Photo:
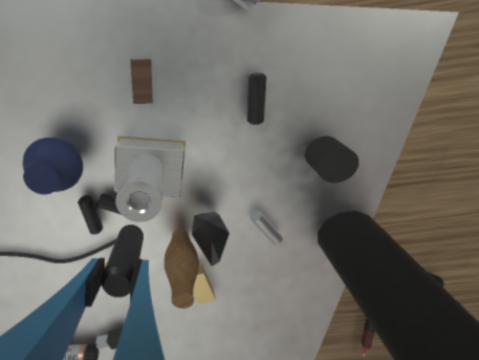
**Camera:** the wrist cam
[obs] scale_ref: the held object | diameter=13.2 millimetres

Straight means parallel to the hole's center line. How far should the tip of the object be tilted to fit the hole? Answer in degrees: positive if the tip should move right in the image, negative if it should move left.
-2°
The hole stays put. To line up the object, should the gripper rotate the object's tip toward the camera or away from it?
Rotate the tip 10° toward the camera.
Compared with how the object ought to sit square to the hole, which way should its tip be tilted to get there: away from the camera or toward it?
Toward it
